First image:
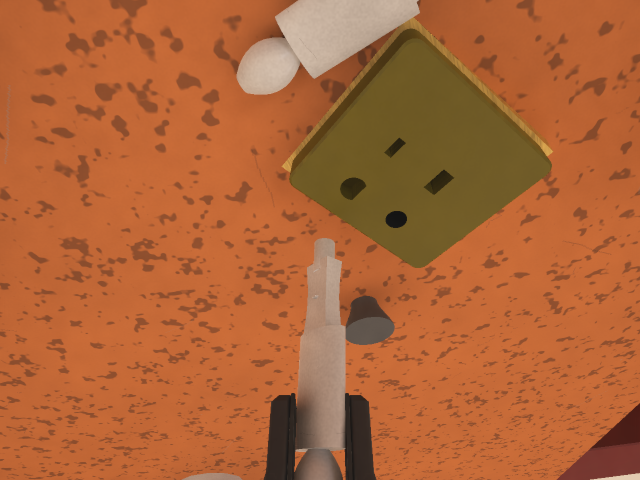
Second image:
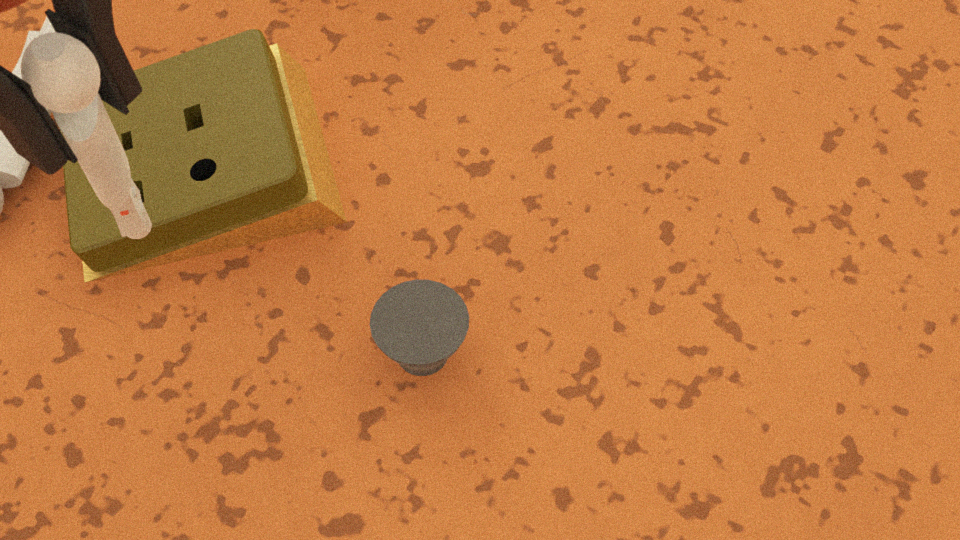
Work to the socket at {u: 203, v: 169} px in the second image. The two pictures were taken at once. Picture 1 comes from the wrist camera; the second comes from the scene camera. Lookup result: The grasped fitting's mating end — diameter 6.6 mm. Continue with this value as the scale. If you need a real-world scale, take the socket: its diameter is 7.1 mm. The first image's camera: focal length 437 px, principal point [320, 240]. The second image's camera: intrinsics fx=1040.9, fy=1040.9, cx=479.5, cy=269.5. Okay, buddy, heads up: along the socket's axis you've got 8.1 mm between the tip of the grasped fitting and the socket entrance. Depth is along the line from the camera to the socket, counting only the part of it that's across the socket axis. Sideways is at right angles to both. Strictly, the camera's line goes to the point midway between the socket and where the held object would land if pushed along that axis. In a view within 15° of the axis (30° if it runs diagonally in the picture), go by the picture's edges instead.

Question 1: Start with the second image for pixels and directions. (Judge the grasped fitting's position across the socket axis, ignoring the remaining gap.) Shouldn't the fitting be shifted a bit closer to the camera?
No
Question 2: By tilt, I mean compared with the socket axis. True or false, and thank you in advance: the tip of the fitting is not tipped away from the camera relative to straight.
False
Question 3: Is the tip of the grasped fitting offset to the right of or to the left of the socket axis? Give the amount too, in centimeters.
Left, 2.08 cm
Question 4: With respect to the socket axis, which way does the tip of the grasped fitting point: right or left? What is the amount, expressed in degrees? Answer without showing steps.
Left, 7°
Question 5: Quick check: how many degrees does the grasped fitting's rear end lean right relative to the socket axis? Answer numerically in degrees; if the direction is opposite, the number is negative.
7
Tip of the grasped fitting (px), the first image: [324, 243]
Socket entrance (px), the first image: [396, 219]
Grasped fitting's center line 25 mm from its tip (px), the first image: [322, 316]
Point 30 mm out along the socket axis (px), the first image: [405, 284]
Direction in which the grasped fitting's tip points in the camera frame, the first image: [0.03, -0.86, 0.51]
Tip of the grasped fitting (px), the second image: [137, 226]
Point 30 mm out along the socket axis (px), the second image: [149, 92]
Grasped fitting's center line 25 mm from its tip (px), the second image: [114, 181]
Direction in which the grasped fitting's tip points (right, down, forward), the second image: [-0.11, 0.35, 0.93]
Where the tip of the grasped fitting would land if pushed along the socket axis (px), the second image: [152, 244]
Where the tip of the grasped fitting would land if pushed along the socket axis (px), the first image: [325, 227]
